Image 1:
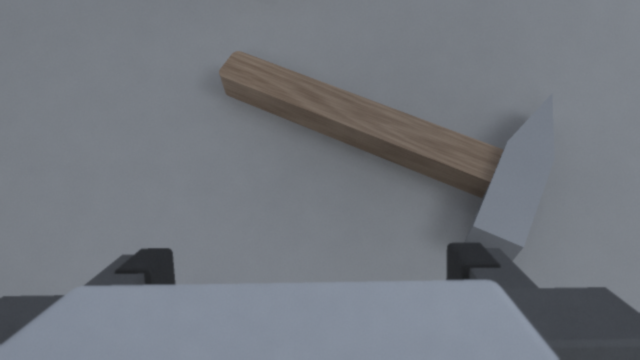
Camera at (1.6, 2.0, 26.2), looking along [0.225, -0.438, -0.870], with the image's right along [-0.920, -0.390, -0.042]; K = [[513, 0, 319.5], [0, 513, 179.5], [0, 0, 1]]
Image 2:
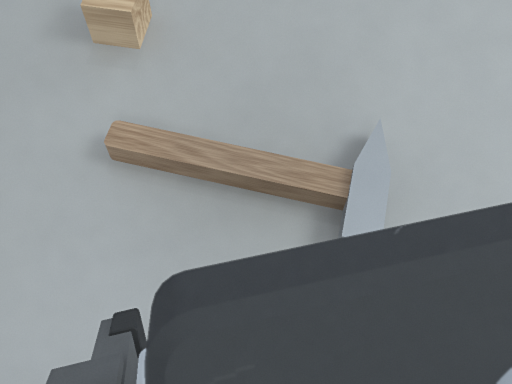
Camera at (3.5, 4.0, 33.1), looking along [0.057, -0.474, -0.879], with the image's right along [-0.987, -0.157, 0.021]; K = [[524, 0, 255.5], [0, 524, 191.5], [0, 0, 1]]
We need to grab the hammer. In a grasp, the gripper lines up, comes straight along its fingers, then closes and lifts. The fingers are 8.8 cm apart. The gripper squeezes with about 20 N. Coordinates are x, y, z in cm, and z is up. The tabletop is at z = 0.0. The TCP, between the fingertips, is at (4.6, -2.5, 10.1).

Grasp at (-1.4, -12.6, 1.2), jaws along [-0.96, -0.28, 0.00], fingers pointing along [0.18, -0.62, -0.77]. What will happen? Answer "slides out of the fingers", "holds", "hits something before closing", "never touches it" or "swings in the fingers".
holds
